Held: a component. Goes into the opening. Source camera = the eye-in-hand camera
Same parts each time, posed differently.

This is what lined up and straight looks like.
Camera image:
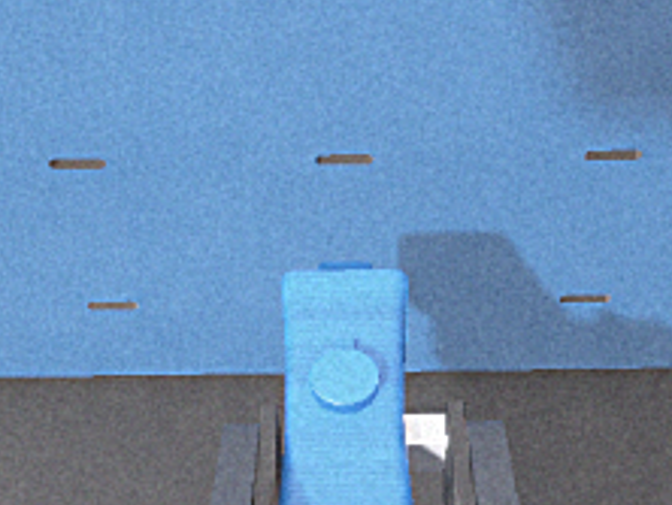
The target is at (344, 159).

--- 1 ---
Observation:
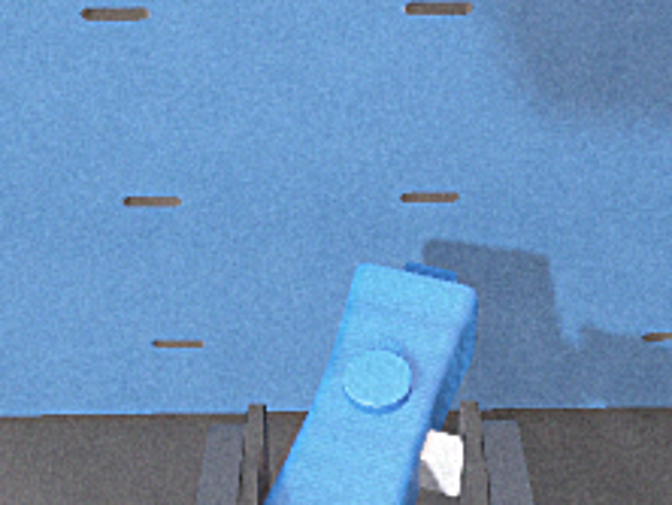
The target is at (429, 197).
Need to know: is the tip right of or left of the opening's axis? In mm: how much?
0.1 mm left
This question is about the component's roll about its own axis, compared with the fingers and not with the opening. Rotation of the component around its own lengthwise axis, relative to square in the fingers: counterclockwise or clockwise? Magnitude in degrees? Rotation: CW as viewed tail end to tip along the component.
0°
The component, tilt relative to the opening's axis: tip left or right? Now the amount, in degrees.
18° right
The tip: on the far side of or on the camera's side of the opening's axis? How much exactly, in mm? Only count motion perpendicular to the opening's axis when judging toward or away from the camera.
1.6 mm to the far side
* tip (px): (432, 269)

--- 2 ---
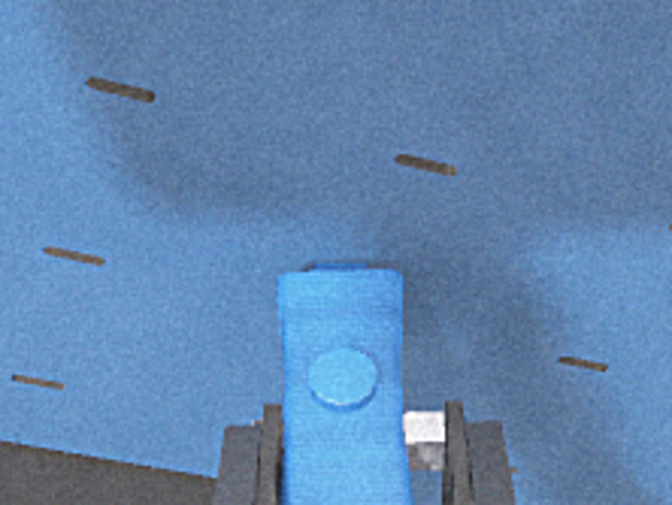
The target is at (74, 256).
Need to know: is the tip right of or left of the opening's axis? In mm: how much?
29.4 mm right
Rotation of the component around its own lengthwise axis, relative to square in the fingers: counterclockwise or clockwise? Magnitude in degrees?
0°
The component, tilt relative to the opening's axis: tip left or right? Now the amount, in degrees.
2° left
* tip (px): (339, 265)

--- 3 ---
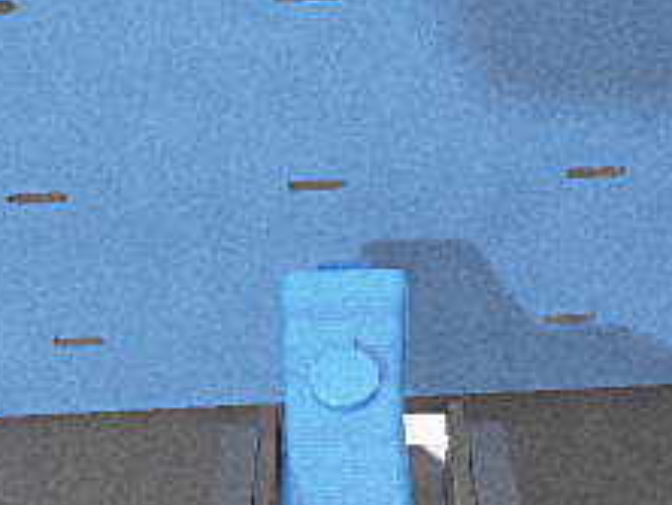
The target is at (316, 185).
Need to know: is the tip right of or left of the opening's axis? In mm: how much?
2.7 mm right
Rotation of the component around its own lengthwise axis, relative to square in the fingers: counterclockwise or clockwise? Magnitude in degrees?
0°
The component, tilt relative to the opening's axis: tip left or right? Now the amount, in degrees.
2° right
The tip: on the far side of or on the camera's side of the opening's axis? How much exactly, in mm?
3.3 mm to the far side
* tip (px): (345, 264)

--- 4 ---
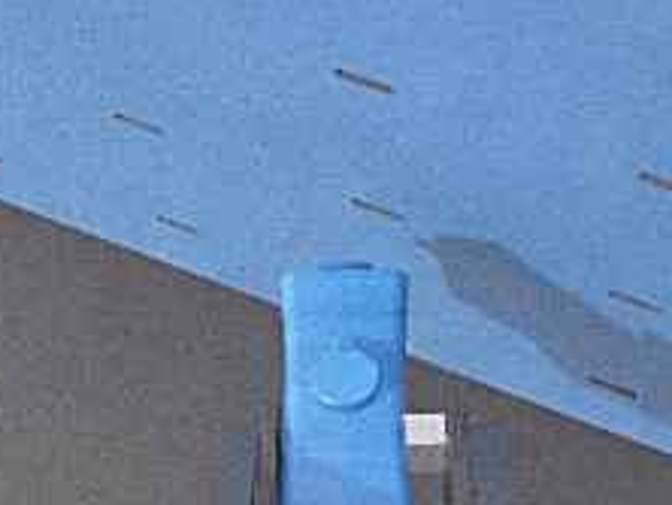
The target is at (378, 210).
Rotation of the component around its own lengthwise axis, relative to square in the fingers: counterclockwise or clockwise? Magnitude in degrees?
0°
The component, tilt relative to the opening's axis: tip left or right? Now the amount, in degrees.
20° left
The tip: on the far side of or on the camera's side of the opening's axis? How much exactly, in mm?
4.4 mm to the camera's side
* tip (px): (345, 264)

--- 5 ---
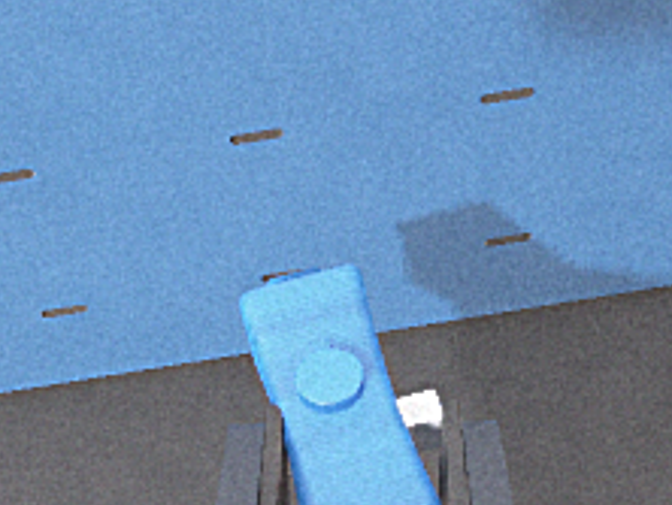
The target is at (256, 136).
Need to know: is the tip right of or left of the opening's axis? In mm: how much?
2.2 mm right
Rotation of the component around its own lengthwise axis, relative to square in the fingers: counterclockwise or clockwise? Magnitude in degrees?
6° counterclockwise
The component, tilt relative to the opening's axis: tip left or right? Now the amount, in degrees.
7° left
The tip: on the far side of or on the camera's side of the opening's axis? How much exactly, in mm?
3.7 mm to the camera's side
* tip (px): (293, 275)

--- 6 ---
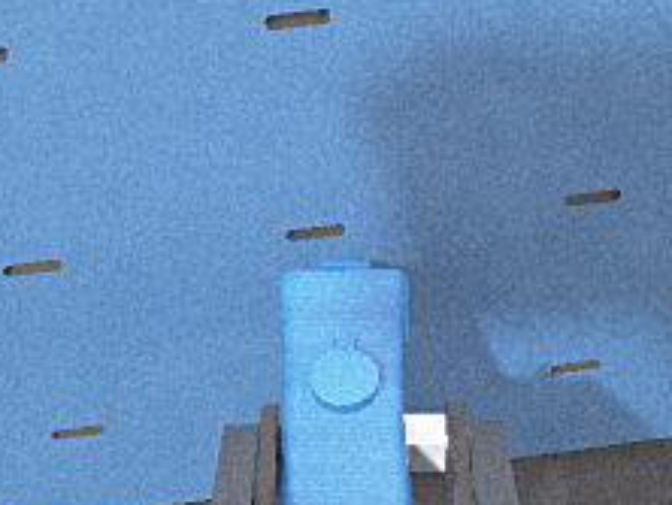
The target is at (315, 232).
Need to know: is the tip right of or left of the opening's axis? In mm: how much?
2.5 mm right
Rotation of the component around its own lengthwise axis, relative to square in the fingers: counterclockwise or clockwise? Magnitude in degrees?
0°
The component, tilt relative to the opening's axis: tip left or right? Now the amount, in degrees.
9° right
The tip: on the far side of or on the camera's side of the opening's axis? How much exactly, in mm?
2.2 mm to the far side
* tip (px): (345, 264)

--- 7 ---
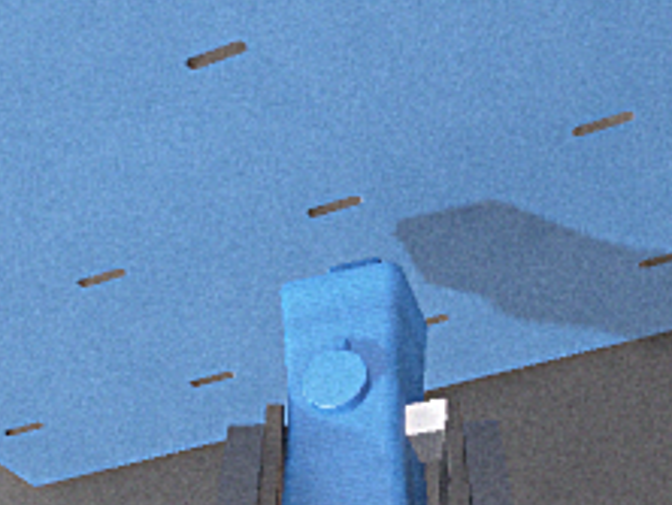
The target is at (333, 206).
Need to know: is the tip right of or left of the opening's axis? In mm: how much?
2.3 mm right
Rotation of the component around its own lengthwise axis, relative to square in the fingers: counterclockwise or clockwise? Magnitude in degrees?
17° counterclockwise
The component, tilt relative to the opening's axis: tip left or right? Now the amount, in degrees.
0°
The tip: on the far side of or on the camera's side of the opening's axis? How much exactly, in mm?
0.2 mm to the far side
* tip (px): (355, 264)
